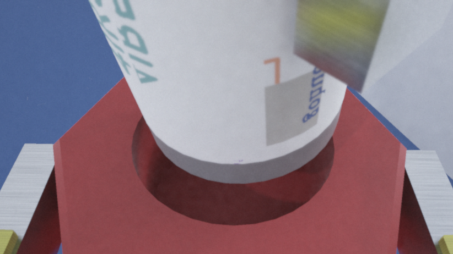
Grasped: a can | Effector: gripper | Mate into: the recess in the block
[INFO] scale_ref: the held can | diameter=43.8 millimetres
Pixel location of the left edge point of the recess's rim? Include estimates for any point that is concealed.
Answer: (134, 132)
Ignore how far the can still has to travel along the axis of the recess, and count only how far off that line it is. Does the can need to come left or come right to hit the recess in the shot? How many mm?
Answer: Left, 2.2 mm
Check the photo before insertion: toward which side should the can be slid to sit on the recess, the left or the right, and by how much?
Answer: The left, 2.2 mm
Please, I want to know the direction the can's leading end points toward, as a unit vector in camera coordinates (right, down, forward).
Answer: [0.08, 0.58, 0.81]
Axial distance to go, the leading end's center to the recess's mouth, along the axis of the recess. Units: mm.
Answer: 7.6 mm
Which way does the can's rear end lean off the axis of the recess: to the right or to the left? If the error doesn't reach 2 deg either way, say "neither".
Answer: left
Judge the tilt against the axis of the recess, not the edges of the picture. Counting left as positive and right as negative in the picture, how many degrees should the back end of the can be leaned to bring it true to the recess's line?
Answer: -6.2°
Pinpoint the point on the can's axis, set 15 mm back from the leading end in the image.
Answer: (238, 57)
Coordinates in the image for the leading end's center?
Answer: (243, 107)
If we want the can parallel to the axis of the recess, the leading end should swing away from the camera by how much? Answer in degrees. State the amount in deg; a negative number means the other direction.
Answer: -5.7
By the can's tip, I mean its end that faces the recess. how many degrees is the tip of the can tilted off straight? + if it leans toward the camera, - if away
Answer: -5.7°
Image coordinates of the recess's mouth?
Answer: (233, 135)
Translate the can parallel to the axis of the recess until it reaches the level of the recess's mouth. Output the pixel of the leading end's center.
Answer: (242, 129)
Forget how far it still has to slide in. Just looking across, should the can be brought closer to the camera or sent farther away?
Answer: closer
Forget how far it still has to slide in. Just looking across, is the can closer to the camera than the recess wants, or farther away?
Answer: farther away
